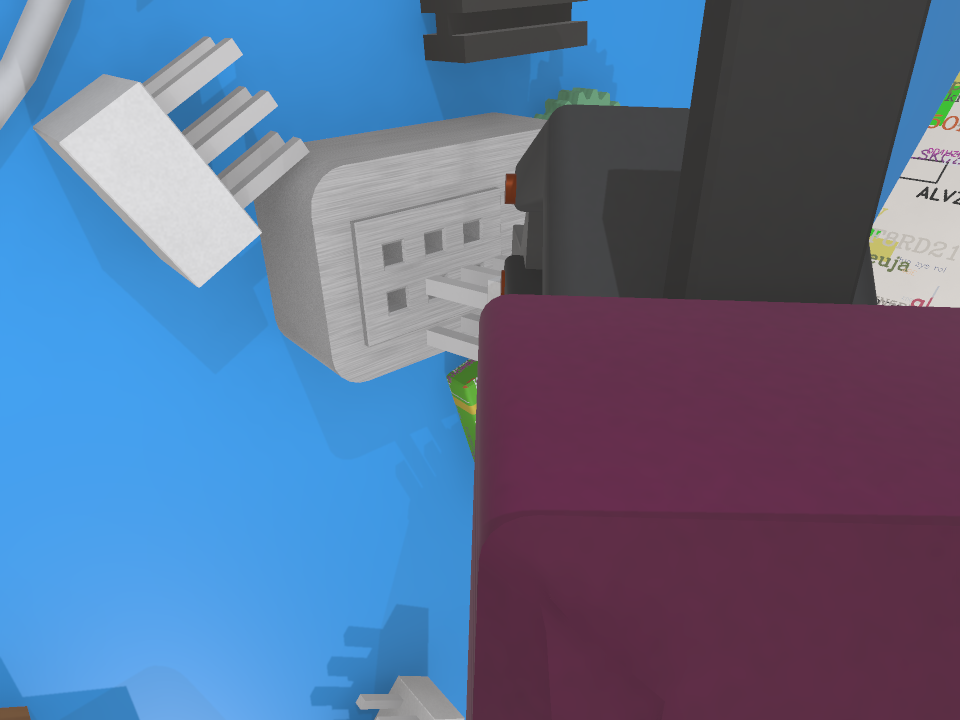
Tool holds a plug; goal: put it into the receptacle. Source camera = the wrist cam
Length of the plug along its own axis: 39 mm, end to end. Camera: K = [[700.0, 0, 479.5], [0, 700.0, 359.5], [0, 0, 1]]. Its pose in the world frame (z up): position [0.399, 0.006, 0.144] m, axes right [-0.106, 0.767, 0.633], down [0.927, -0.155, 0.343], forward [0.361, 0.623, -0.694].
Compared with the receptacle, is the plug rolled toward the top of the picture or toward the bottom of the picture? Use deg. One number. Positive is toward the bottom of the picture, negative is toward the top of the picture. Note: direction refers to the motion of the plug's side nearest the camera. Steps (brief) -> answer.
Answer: Across its leading end, its midline runs from (465, 328) to (466, 266)
Matched to the receptacle, that would run from (467, 328) to (464, 266)
So it's rolled about 5° toward the top of the picture
Answer: -5

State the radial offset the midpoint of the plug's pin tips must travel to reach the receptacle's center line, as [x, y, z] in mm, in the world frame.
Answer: [-4.0, 1.5, 0.0]

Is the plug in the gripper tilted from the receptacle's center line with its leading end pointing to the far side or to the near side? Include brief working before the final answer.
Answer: If it were straight, the plug would be seen about 43° from end-on
It's seen about 52° from end-on
Its rear end leans 52 - 43 = 9° to the far side, so its leading end points to the near side
Answer: near side

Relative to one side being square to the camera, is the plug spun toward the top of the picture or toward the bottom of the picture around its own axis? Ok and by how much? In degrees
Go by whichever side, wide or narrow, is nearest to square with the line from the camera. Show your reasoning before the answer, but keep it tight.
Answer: Across its leading end, its midline runs from (465, 328) to (466, 266)
Square to the camera, that would run from (457, 329) to (474, 266)
So it's rolled about 22° toward the bottom of the picture
Answer: down, 22 deg

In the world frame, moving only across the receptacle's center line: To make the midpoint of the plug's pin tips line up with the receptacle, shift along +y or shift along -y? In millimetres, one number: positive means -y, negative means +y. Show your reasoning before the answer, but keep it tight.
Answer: Move toward the bottom of the picture ≈ -4.3 mm, along [0.92, -0.40, 0.00]
Move to the far side ≈ -0.2 mm, along [0.40, 0.92, 0.00]
y: -4.3 × -0.4 + -0.2 × 0.92 = 1.5 mm
Answer: -1.5

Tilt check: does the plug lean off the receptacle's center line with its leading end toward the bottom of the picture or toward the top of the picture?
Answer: down

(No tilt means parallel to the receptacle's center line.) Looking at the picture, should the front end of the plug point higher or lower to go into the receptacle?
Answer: higher

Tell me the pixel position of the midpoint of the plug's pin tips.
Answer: (466, 298)

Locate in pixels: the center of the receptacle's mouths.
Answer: (437, 266)

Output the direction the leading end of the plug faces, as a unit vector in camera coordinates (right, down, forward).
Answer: [-0.78, -0.25, 0.58]

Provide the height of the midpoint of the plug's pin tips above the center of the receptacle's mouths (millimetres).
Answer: 14.4 mm

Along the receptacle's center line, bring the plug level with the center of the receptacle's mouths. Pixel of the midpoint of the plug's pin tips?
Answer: (430, 282)
